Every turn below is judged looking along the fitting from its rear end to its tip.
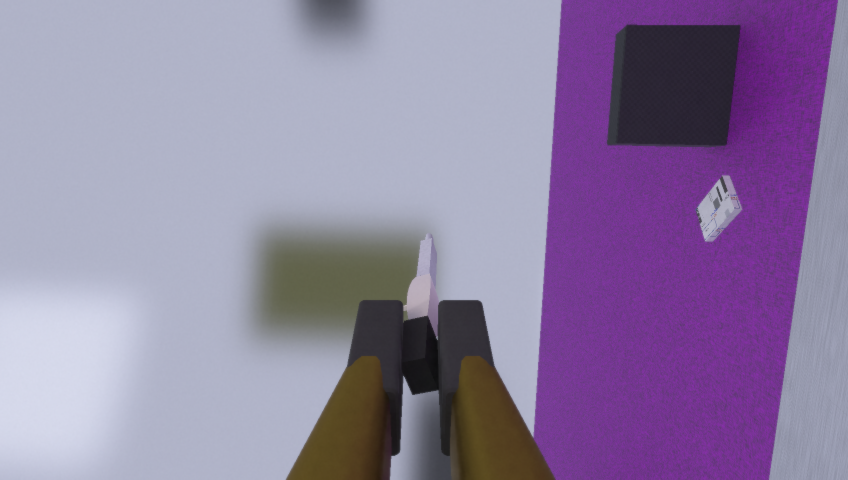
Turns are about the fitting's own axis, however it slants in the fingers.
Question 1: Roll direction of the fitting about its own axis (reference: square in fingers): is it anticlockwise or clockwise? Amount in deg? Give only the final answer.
Anticlockwise, 18°
